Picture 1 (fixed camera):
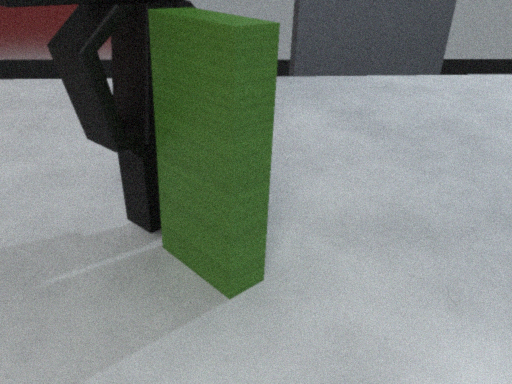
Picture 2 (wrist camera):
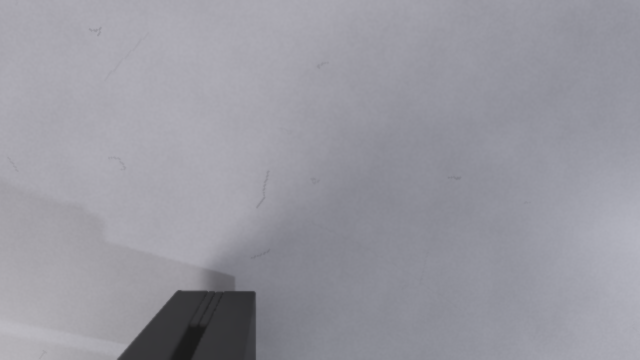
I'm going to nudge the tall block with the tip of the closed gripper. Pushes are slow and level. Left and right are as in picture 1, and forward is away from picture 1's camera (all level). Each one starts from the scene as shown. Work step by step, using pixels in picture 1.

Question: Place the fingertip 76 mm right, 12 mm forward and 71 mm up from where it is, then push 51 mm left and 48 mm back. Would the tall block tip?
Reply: Center of mass: [210, 155]
Path: [305, 88] to [189, 114]
The push is 77 mm up, and the edge of the base is 10 mm past the center of mass.
Tipping takes table friction over about 0.1, and most tables have more.
Answer: Yes

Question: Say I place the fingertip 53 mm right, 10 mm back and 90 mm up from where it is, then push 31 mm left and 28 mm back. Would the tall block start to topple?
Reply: Center of mass: [210, 155]
Path: [259, 55] to [176, 65]
The push is 96 mm up, and the edge of the base is 11 mm past the center of mass.
Tipping takes table friction over about 0.1, and most tables have more.
Answer: Yes
